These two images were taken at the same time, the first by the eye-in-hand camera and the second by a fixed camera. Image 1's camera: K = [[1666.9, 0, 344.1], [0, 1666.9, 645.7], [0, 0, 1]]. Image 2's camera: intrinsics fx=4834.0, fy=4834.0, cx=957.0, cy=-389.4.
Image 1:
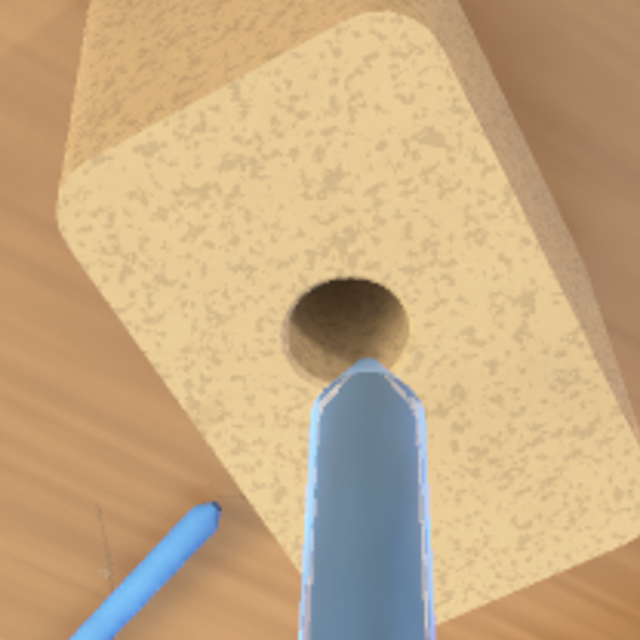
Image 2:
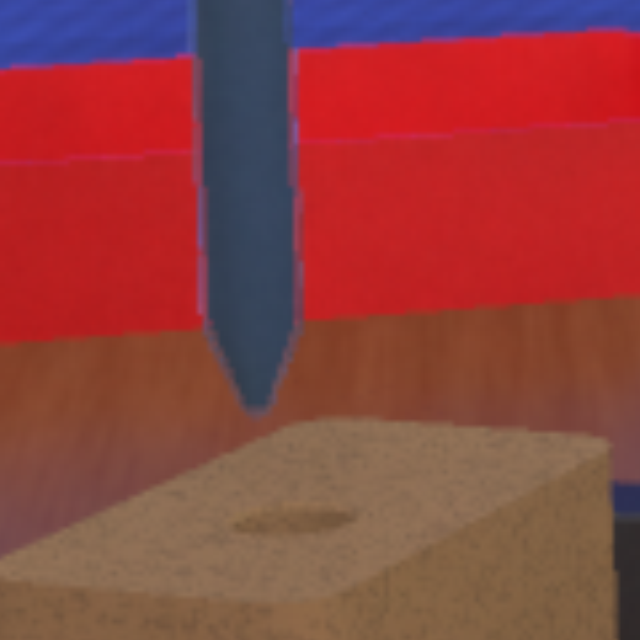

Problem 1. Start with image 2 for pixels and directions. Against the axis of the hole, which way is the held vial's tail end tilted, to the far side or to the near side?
Near side
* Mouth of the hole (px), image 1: [348, 335]
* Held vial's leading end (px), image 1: [367, 369]
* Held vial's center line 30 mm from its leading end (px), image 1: [367, 566]
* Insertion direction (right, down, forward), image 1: [-0.05, -0.66, 0.75]
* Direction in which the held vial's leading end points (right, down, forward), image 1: [0.01, -0.64, 0.77]
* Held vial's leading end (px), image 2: [256, 413]
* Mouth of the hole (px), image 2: [293, 518]
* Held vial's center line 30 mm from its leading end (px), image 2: [245, 117]
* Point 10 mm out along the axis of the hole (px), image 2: [288, 418]
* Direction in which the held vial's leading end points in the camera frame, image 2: [0.02, 0.99, 0.15]
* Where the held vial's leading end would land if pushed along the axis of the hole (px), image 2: [261, 521]
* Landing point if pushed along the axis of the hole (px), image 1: [360, 309]

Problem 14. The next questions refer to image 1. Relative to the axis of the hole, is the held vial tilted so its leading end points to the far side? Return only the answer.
Yes

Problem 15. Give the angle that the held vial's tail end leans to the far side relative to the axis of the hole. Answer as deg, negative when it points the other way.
-2
